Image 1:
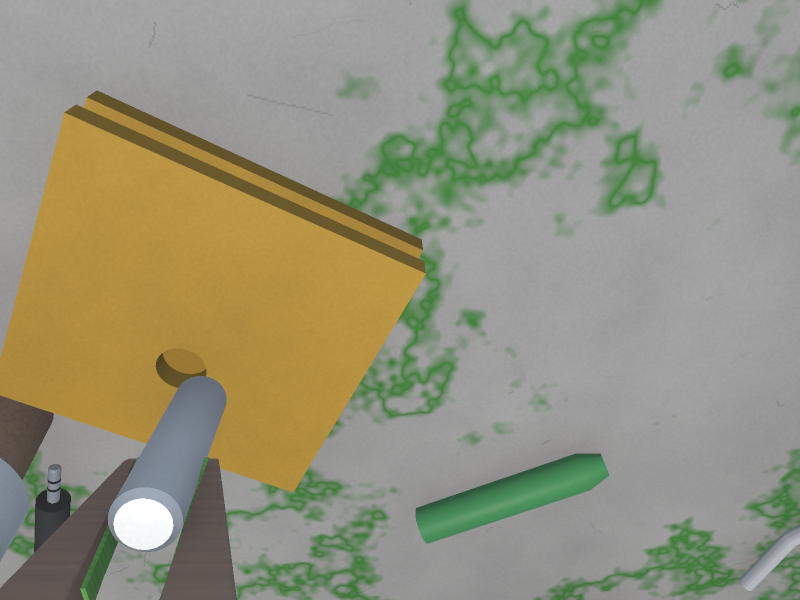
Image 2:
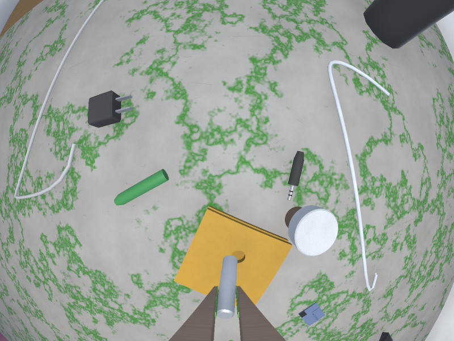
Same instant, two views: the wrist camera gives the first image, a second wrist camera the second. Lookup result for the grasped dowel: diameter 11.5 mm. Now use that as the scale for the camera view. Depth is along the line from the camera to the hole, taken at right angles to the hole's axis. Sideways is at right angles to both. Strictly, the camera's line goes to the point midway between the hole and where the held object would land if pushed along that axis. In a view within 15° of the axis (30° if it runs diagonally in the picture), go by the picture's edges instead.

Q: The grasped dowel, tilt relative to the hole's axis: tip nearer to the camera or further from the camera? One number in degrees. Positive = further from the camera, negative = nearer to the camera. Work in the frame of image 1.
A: +17.7
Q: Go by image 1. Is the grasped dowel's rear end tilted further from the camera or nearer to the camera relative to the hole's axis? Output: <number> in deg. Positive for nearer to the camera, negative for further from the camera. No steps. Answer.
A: +17.7
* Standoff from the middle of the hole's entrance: 8 mm
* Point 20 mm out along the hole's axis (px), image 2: (239, 267)
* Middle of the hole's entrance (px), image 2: (238, 256)
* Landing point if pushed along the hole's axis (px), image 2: (230, 255)
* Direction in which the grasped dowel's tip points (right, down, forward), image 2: [0.08, -0.30, 0.95]
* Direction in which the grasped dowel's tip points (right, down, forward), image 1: [-0.11, -0.24, 0.96]
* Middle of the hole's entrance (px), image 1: (181, 368)
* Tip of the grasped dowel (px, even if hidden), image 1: (202, 397)
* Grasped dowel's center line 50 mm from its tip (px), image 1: (148, 514)
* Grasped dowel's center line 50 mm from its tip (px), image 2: (225, 311)
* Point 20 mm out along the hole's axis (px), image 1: (157, 424)
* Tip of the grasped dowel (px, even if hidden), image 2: (230, 259)
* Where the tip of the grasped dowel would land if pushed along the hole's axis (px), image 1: (210, 375)
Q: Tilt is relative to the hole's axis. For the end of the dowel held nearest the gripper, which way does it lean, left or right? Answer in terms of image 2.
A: left
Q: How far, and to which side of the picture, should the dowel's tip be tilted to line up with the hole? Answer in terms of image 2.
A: 5.8° to the left
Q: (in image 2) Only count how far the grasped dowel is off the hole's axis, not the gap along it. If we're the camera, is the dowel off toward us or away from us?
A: toward us
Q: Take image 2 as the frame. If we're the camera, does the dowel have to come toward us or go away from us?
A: away from us
